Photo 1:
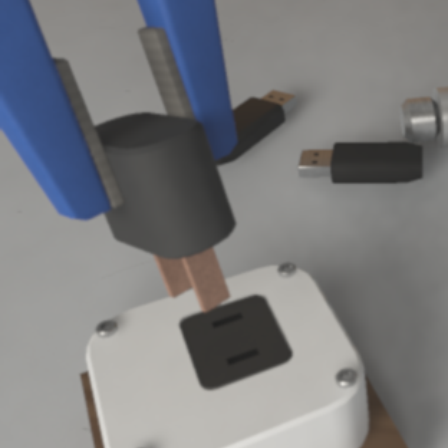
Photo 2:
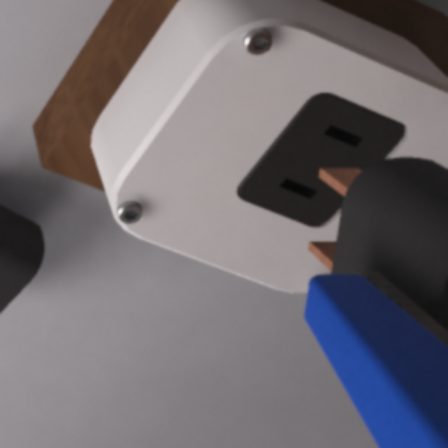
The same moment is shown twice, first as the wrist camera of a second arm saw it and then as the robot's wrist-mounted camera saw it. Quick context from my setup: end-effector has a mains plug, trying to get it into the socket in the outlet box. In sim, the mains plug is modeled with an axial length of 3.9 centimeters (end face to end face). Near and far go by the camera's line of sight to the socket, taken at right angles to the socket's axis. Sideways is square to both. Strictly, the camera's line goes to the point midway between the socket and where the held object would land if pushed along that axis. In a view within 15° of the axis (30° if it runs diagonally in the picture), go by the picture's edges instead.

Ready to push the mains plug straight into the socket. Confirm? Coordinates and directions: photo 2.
Not yet. Tilt the mains plug's tail end 11° left and 11° farther from the camera, pivoting on its tip. Roll it 22° clockwise, as seen from its tail end. Move the mains plug 0.003 m right and 0.004 m farther from the camera. Then push it straight in.
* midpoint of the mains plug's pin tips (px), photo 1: x=200, y=298
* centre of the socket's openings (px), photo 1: x=234, y=338
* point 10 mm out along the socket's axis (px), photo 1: x=227, y=306
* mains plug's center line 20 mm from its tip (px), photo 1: x=168, y=215
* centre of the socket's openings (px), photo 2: x=320, y=163
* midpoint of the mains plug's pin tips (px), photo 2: x=331, y=208
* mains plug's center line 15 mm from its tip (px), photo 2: x=384, y=251
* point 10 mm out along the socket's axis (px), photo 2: x=344, y=199
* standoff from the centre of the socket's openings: 0.015 m
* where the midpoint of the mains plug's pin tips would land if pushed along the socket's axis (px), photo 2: x=296, y=154
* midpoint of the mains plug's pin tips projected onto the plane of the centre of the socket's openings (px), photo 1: x=212, y=346
